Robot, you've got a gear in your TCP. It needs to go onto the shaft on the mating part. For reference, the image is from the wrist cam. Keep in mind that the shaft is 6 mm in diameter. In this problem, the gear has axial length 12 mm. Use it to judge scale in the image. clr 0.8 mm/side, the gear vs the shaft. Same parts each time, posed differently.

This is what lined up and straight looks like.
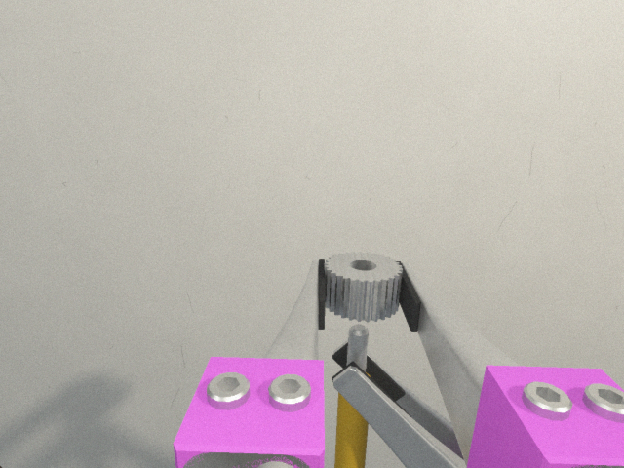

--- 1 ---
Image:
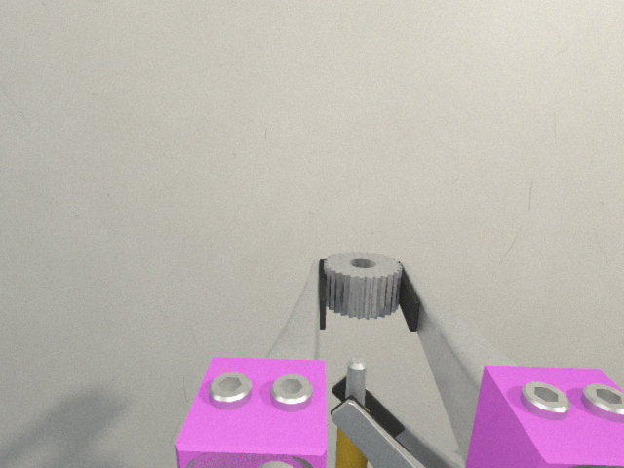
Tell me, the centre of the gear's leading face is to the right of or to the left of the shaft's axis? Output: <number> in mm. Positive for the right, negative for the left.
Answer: 0

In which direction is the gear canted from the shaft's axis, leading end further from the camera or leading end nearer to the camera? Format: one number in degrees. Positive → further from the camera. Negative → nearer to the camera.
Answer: +2

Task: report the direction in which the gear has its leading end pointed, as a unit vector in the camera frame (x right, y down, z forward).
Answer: [-0.02, 0.96, 0.27]

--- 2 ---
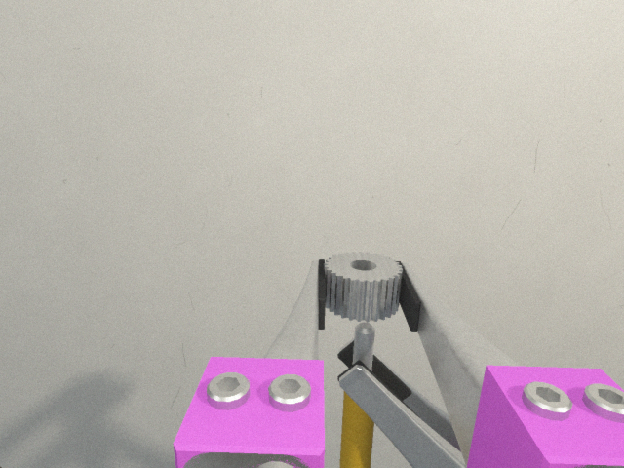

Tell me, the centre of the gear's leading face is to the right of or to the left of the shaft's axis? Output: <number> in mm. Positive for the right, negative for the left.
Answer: -2

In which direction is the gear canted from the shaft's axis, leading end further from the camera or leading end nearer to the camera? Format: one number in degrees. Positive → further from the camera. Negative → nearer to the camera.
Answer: 0

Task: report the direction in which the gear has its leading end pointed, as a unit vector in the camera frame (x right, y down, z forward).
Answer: [-0.02, 0.95, 0.31]

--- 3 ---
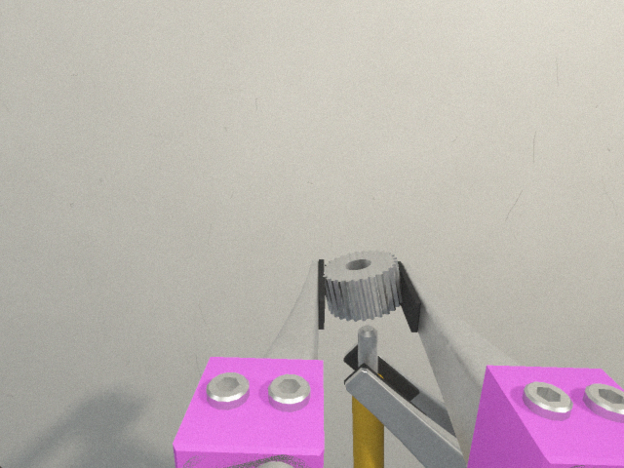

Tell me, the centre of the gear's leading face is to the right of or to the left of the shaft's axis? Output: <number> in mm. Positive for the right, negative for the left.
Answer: -1

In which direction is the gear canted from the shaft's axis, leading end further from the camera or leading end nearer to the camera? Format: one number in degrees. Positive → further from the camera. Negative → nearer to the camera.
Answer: 0

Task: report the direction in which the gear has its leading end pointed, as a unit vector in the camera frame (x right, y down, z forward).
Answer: [0.21, 0.94, 0.28]

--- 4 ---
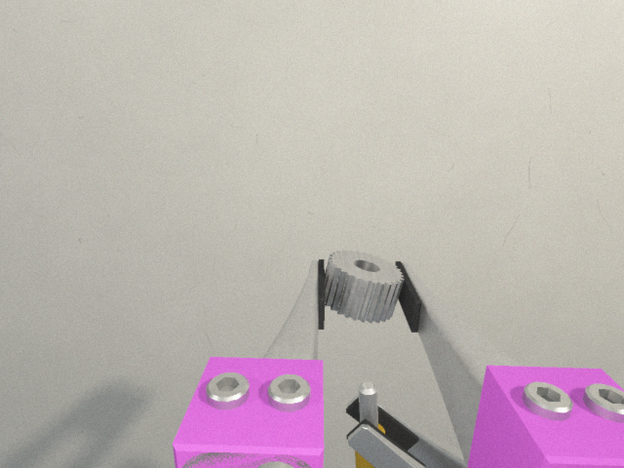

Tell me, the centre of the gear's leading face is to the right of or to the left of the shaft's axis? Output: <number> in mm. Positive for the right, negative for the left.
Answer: -2

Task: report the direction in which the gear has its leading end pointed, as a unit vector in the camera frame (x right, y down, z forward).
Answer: [-0.22, 0.92, 0.31]

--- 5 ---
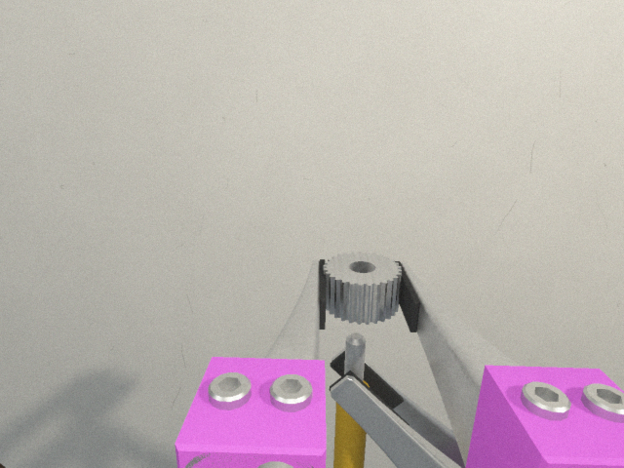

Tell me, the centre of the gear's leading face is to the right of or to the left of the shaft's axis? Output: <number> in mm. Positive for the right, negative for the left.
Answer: +1

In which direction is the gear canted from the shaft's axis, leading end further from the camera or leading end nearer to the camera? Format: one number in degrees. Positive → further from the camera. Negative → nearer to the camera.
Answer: +2

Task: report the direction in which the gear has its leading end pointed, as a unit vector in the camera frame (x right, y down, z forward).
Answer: [0.01, 0.93, 0.36]

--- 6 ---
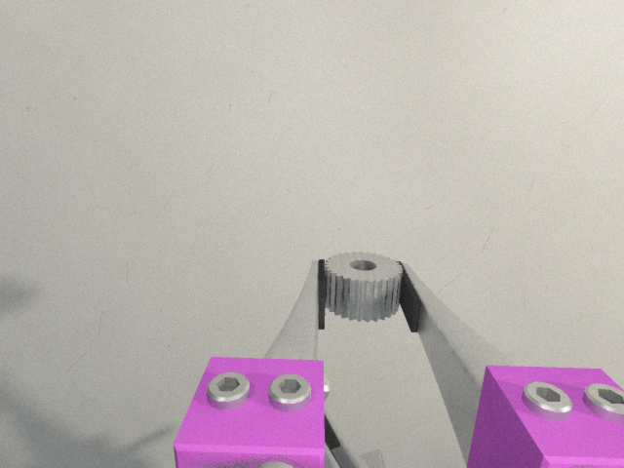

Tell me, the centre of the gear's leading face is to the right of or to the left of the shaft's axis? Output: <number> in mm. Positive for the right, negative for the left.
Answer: -1

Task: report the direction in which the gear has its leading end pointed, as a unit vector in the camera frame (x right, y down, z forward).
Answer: [-0.02, 0.95, 0.31]

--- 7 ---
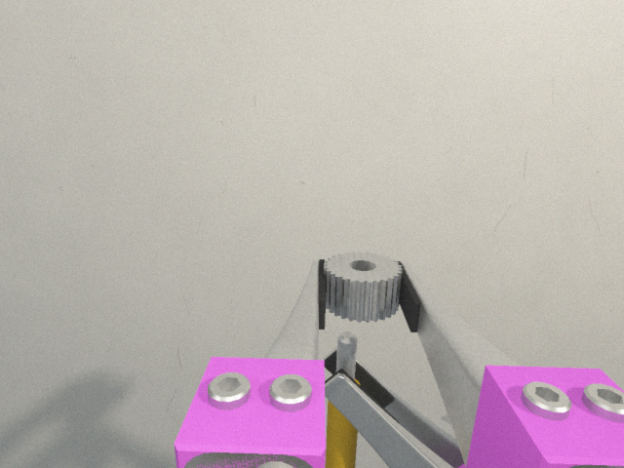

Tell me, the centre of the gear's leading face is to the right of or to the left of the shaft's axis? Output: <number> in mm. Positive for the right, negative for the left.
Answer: +3

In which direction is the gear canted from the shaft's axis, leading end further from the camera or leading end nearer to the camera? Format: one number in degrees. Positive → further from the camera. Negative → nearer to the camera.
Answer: +1

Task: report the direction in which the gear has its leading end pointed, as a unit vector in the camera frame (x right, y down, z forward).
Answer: [-0.01, 0.95, 0.32]
